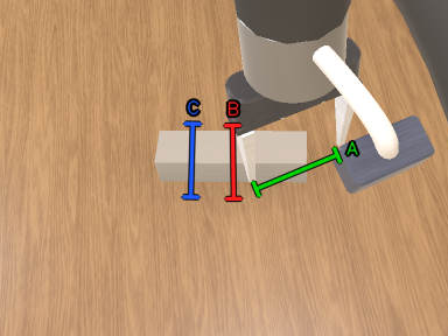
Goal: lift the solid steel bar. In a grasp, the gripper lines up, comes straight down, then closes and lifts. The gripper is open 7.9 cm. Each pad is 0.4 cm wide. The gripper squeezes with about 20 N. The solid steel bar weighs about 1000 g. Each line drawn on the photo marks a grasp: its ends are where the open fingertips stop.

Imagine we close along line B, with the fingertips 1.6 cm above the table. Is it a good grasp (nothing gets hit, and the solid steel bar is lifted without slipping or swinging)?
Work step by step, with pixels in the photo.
Open fingertips: (232, 125) and (233, 198)
Way in: clear.
The fingers overlap it by 1.4 cm from their tips.
Width at the pads: 3.5 cm
Once gripped, the pads press on it head-on.
Weight: about 1000 g
Center of mass: (233, 156), 0.0 cm horizontally from the middle of where it's gripped
The pads can hold that.
Answer: Yes
